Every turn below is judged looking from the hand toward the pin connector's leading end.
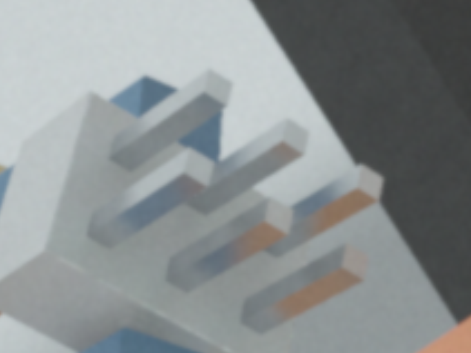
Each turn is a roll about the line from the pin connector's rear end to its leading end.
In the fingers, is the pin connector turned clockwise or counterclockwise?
Counterclockwise
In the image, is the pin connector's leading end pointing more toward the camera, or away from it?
Toward
